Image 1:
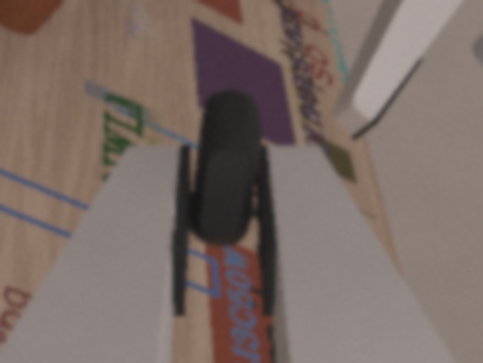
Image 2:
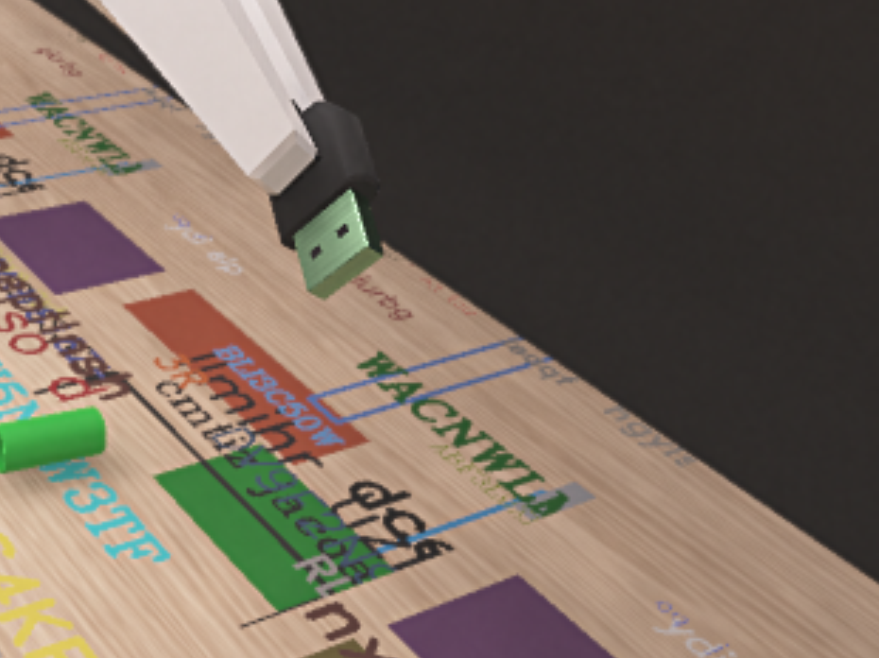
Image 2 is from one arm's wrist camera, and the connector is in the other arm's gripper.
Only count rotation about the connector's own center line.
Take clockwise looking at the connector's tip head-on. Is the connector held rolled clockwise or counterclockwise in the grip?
counterclockwise
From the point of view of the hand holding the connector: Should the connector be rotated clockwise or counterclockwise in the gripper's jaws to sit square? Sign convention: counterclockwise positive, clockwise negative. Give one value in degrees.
7
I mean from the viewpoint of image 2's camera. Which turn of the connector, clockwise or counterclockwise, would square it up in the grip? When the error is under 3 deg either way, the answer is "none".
clockwise
